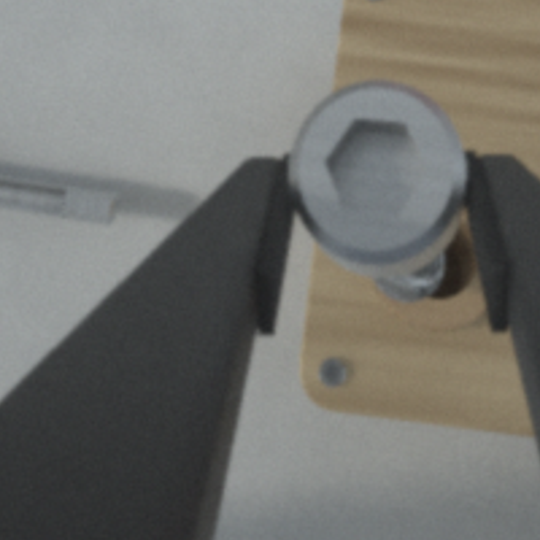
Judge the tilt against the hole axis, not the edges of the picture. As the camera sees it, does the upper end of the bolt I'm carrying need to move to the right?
Yes
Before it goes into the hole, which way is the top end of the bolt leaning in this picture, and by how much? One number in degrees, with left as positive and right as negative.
4°
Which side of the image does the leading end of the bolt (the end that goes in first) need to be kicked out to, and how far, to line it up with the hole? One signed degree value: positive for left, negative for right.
4°
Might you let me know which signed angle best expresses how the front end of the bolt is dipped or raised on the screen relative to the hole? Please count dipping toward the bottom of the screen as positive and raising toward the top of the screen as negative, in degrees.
+3°
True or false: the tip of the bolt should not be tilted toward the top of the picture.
False
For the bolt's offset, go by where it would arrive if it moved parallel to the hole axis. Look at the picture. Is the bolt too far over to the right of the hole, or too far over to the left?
left
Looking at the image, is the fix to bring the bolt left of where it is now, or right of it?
The fix is to bring it right.
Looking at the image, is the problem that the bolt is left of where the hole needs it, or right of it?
It's left of it.
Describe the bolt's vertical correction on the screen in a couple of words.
Move it up
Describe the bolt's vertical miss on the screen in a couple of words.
Too far down
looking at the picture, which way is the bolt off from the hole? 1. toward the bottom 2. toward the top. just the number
1
